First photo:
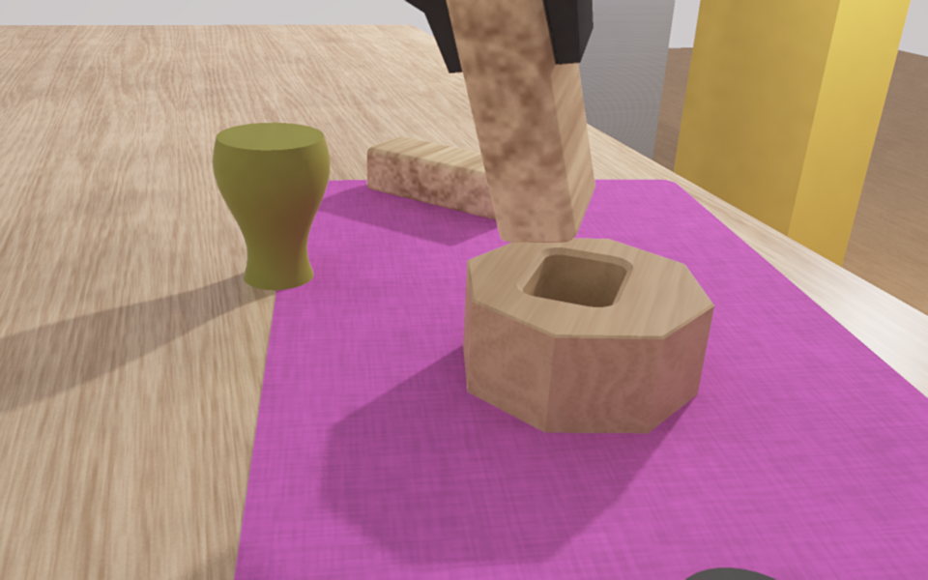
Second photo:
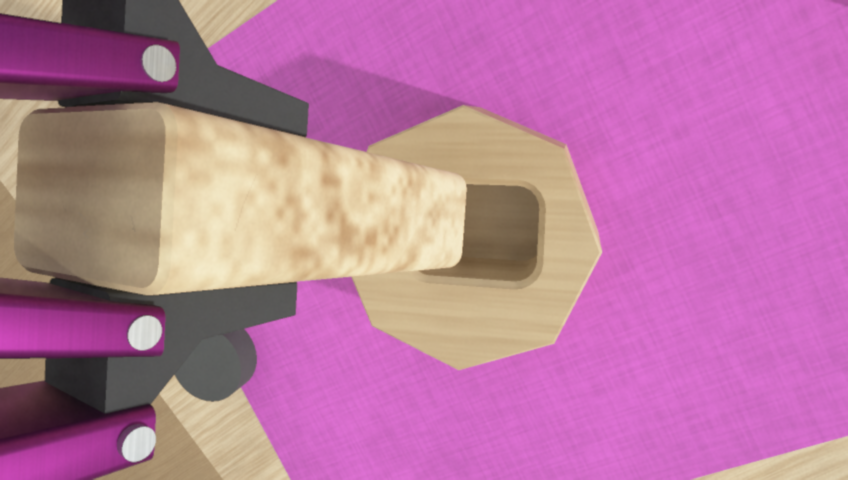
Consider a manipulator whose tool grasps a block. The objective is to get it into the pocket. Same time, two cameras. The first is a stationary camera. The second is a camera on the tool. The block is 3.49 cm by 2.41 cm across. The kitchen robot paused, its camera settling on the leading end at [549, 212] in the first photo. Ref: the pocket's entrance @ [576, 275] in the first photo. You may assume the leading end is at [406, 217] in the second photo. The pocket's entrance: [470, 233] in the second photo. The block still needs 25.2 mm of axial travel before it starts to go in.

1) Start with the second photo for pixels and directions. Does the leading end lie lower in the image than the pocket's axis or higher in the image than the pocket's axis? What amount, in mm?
Higher, 9 mm
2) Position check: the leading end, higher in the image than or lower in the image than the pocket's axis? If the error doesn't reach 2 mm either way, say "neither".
Higher
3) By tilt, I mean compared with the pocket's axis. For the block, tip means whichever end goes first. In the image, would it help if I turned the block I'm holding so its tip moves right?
No
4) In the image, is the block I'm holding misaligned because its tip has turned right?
Yes
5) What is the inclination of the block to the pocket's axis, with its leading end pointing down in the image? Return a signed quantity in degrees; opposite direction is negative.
10
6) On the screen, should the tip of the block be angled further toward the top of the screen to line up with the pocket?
Yes
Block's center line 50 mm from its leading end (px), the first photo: [521, 60]
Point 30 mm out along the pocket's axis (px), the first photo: [586, 190]
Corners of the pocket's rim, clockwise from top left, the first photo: [549, 247], [630, 261], [609, 307], [517, 290]
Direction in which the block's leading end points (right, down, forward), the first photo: [0.21, 0.79, 0.57]
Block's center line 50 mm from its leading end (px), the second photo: [273, 207]
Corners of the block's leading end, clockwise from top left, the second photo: [358, 174], [465, 177], [459, 264], [353, 253]
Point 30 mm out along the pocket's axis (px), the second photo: [450, 255]
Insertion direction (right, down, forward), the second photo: [0.25, -0.20, 0.95]
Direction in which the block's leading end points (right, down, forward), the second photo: [0.48, 0.00, 0.88]
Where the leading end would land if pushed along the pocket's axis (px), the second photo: [429, 204]
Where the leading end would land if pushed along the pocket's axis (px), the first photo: [542, 285]
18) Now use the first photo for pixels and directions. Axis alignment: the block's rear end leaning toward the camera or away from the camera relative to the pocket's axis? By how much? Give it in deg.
Toward, 12°
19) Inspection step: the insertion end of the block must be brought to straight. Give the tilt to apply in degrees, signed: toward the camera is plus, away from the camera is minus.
12°
